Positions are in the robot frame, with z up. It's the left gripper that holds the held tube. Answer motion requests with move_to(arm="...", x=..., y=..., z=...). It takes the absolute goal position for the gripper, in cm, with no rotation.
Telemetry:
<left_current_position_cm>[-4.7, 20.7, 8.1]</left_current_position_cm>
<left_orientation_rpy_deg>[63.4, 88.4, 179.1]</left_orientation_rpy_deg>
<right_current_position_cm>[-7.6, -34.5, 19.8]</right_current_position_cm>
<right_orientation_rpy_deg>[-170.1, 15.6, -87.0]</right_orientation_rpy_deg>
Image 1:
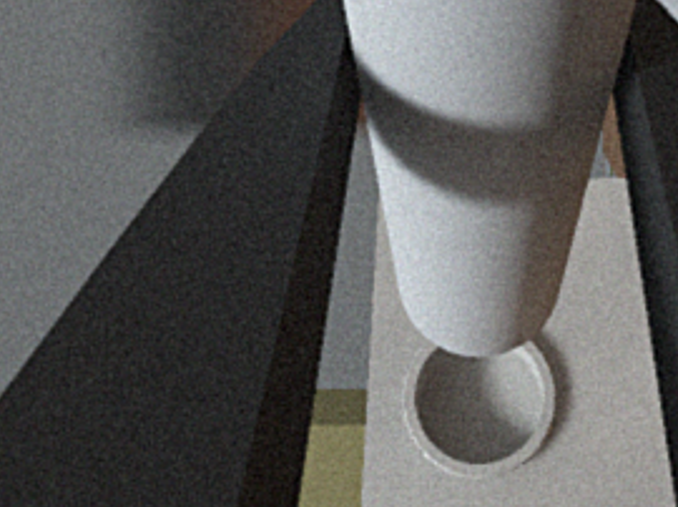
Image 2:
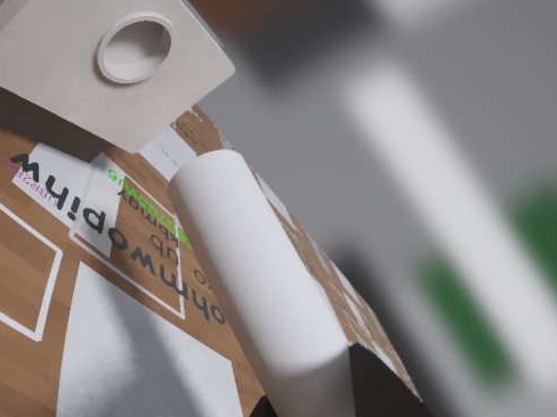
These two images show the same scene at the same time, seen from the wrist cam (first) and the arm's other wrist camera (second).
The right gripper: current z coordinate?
19.8
